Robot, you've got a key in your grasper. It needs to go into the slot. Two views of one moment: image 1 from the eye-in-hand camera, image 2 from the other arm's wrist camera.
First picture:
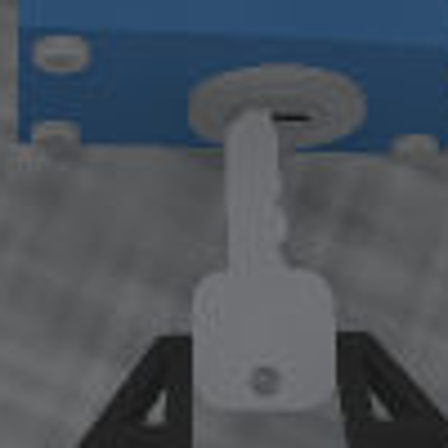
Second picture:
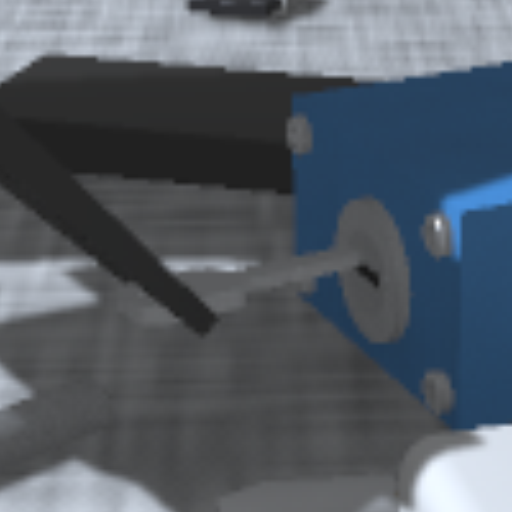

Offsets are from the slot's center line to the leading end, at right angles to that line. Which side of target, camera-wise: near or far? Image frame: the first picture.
Near.
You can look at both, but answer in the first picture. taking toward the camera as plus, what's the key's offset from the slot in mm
+2.3 mm
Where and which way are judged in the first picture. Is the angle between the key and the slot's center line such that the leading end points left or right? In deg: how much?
Right, 0.4°
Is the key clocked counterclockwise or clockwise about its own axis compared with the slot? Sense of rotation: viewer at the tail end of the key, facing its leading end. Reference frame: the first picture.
Counterclockwise
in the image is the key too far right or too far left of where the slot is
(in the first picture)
too far left
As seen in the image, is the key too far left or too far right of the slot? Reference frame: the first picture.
Too far left
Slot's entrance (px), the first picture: (276, 117)
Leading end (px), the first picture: (257, 112)
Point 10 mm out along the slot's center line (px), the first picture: (279, 185)
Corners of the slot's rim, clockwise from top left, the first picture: (245, 112), (310, 115), (306, 122), (242, 119)
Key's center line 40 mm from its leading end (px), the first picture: (265, 405)
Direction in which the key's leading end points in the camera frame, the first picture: [-0.02, -0.98, 0.18]
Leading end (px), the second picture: (357, 256)
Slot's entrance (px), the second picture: (366, 272)
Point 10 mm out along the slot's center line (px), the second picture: (311, 282)
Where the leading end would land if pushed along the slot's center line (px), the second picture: (358, 256)
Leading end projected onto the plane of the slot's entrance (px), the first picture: (257, 111)
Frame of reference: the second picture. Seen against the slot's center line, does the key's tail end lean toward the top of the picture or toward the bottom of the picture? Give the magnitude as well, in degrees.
Down, 1.6°
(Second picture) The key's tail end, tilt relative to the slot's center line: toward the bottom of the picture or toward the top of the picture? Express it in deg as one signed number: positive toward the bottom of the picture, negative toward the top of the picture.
+1.6
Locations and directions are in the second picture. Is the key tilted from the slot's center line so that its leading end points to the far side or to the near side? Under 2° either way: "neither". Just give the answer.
neither
